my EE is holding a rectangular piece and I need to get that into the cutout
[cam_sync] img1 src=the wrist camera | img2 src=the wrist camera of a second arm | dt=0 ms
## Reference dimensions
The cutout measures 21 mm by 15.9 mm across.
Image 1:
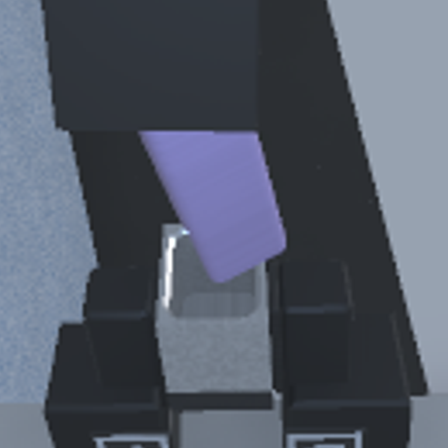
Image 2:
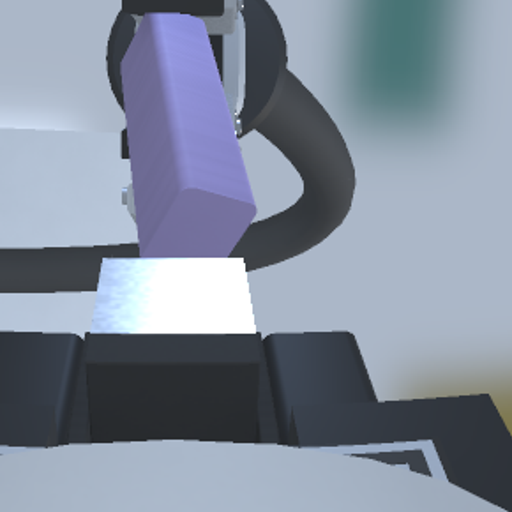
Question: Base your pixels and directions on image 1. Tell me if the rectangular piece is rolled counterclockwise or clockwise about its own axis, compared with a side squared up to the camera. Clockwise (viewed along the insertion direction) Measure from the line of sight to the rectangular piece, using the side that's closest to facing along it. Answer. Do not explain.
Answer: Counterclockwise

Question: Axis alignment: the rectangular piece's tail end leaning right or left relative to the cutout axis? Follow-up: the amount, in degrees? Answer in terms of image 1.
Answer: 8° left

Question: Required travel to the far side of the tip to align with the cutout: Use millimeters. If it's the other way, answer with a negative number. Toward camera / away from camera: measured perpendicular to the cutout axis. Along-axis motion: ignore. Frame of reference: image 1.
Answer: 7

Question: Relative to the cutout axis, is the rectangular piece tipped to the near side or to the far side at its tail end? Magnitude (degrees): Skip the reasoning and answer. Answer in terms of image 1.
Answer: 18° to the near side

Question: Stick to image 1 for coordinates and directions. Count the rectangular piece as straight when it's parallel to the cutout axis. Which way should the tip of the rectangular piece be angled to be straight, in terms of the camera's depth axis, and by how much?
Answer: Toward the camera, 18°

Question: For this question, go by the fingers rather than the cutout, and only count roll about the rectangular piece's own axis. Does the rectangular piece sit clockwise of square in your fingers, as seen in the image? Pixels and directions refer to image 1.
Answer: No

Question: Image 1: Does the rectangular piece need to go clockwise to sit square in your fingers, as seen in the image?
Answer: Yes

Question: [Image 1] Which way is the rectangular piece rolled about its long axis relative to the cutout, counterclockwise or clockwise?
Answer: Counterclockwise

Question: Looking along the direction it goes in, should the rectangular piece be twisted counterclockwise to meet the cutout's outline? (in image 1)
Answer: No.
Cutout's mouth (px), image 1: [212, 270]
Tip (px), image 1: [227, 220]
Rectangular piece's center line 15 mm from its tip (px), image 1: [210, 177]
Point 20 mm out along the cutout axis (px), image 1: [203, 192]
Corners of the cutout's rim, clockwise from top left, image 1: [173, 231], [253, 228], [256, 313], [167, 316]
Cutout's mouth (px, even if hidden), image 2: [173, 332]
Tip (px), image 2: [197, 236]
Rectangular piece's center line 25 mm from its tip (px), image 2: [180, 145]
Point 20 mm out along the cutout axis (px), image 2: [173, 269]
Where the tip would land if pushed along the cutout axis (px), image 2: [201, 295]
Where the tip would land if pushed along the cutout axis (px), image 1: [234, 296]

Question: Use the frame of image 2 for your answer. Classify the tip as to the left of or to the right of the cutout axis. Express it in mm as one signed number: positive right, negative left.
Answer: 4
